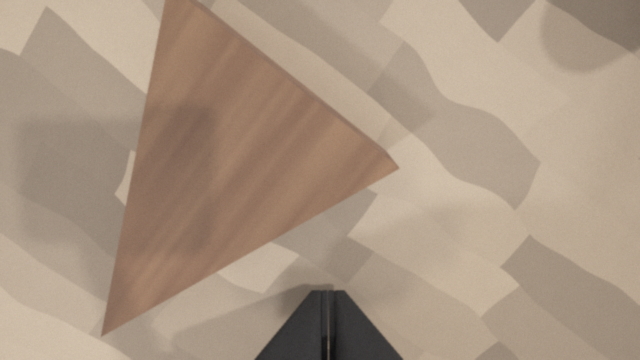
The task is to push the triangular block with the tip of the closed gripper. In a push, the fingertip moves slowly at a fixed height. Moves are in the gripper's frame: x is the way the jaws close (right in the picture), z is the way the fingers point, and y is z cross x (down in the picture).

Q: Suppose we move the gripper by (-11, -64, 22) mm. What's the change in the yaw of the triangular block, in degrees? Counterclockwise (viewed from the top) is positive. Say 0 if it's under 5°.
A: 28

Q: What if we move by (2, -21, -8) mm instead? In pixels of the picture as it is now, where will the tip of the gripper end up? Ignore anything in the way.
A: (335, 281)

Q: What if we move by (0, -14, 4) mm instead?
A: (327, 267)
